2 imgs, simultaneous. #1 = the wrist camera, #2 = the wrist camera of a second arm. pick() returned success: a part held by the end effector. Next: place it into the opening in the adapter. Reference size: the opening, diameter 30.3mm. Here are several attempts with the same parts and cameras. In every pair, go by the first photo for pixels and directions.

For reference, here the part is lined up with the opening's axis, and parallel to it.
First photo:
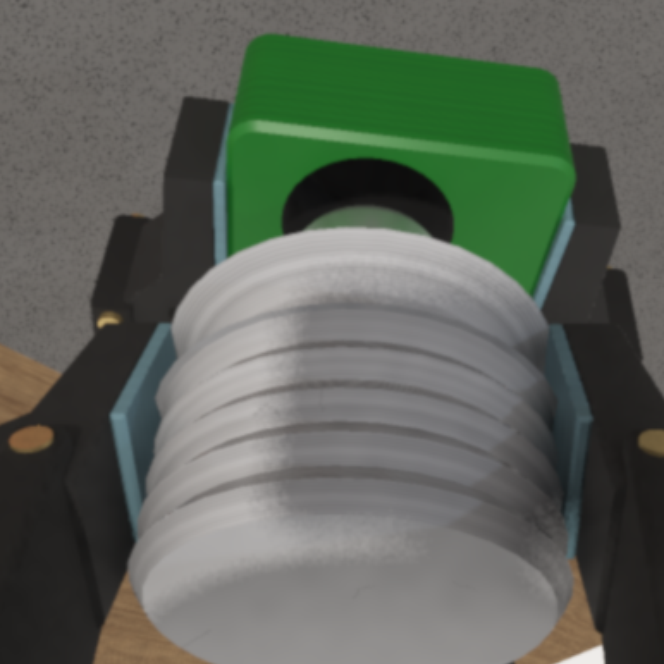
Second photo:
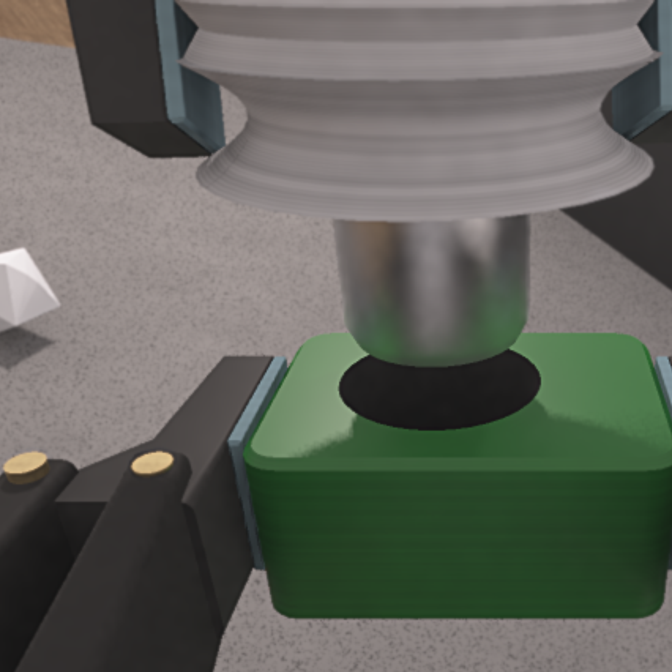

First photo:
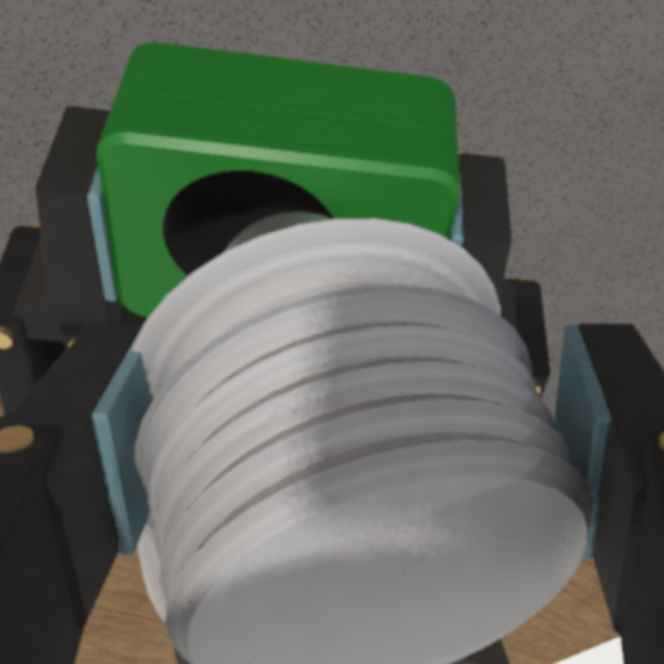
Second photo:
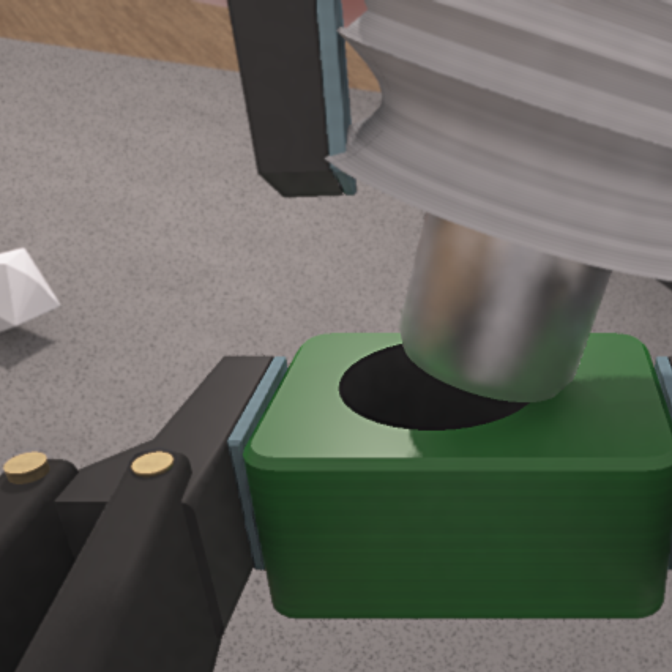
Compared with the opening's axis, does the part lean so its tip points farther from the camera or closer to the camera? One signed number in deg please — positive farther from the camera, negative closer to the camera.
6
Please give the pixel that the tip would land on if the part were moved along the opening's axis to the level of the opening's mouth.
(290, 253)
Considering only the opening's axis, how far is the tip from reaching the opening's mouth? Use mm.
3.6 mm

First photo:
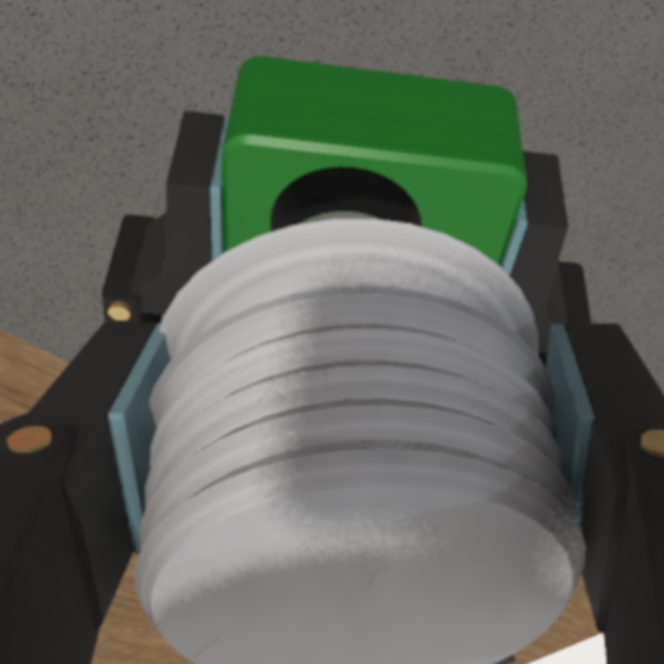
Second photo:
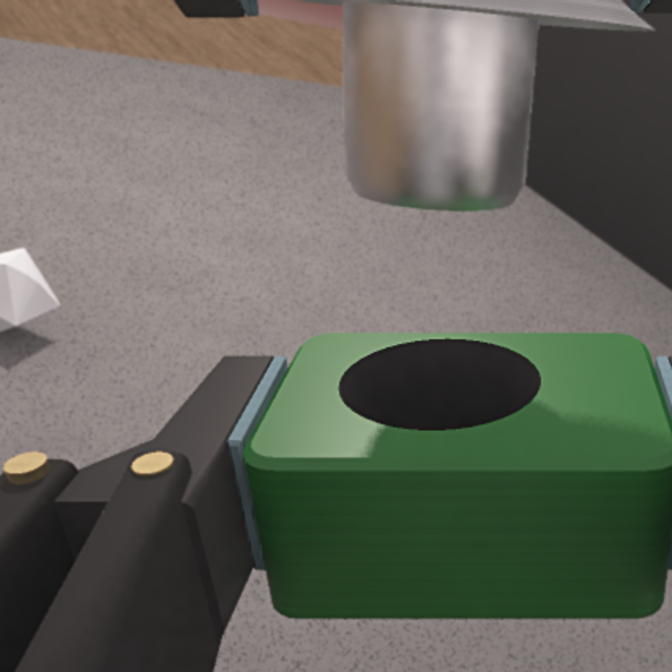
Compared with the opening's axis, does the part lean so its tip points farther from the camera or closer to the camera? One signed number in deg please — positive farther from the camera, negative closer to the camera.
5
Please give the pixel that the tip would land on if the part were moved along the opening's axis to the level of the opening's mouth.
(348, 176)
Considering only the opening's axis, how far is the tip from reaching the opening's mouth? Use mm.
24.3 mm
